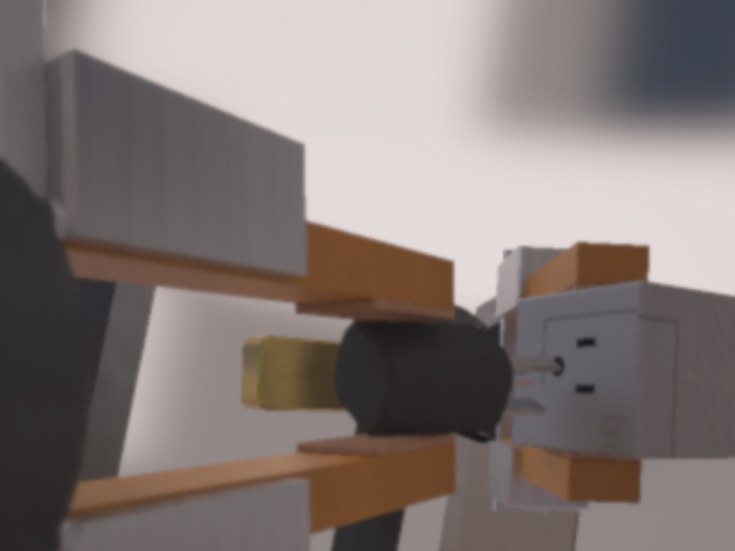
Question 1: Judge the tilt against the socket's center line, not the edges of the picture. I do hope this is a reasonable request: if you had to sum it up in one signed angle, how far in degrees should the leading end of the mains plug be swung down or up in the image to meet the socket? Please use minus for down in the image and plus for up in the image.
-3°
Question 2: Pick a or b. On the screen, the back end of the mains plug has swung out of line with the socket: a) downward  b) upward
a
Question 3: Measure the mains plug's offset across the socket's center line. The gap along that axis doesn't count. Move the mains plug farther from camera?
No
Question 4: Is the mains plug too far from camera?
Yes
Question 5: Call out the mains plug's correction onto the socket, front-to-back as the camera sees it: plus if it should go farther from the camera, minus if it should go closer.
-1.5 mm
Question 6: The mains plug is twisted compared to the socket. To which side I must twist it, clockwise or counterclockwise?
Counterclockwise
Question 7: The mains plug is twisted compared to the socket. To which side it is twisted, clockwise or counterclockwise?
Clockwise
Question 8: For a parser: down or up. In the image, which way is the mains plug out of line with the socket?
down
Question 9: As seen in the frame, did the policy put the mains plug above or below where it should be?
Below
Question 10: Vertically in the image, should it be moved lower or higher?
Higher
